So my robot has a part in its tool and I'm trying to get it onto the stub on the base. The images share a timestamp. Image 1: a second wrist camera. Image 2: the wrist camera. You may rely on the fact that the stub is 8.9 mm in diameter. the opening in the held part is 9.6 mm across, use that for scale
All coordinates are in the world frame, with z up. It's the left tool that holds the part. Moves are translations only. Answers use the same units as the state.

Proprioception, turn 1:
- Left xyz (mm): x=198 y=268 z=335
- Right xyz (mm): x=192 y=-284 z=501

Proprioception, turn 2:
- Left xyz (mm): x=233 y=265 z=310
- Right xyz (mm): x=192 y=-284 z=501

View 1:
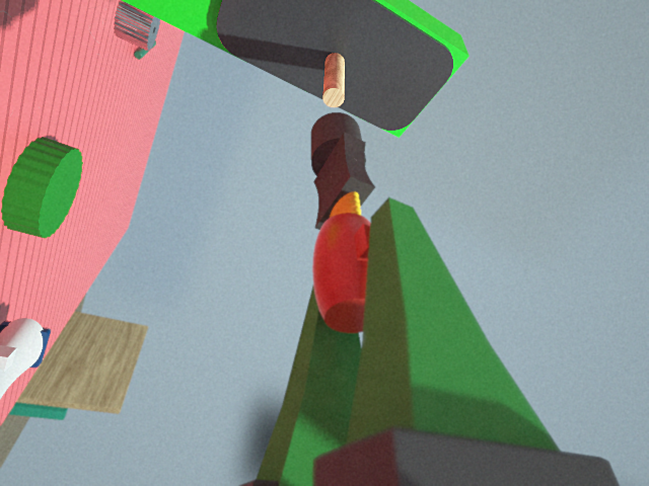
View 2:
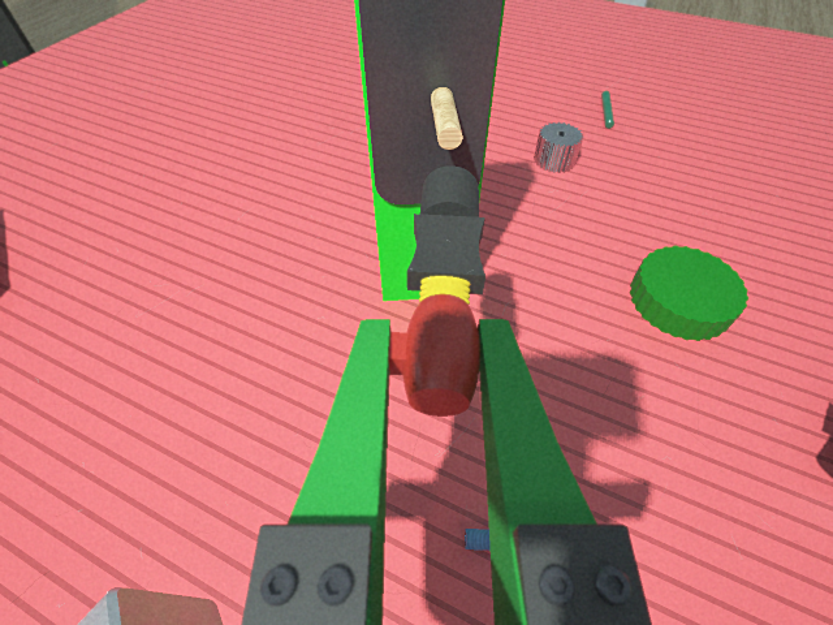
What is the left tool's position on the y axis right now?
265
